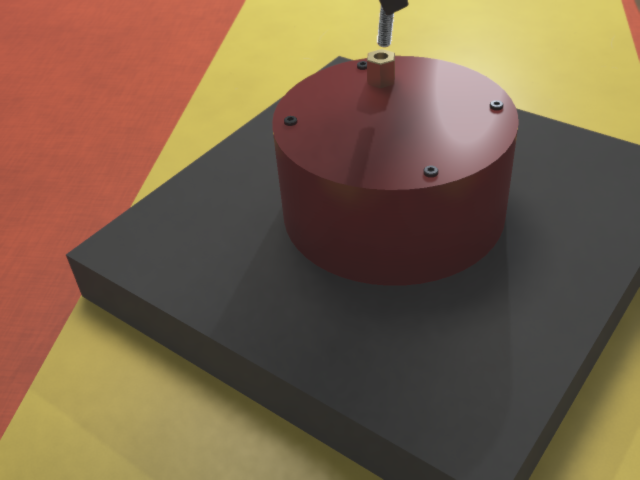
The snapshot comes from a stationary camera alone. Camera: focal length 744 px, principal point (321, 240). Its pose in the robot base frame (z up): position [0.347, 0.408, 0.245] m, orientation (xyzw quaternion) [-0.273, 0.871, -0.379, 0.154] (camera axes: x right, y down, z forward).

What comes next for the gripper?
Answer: Swing the held part's upper end 5° left and 9° away from the camera, pivoting on its lower end. Move the held part 1 mm left and 3 mm away from the camera. Then guide it straight in.
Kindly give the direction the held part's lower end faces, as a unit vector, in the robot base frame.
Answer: [0.16, -0.08, -0.98]
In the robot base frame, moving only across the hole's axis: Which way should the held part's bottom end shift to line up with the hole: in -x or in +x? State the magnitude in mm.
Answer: 3 mm +x
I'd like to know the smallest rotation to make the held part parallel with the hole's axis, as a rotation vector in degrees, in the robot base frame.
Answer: [5, 9, 0]
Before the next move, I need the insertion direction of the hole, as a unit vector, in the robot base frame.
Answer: [0.00, 0.00, -1.00]
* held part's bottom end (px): (383, 43)
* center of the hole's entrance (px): (380, 56)
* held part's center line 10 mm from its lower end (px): (385, 23)
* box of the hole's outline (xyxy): [373, 52, 388, 59]
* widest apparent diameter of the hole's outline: 15 px
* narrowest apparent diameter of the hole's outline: 7 px
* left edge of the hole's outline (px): (373, 56)
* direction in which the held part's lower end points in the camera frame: [-0.02, 0.63, 0.78]
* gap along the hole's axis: 7 mm
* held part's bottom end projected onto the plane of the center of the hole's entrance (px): (384, 59)
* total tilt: 10°
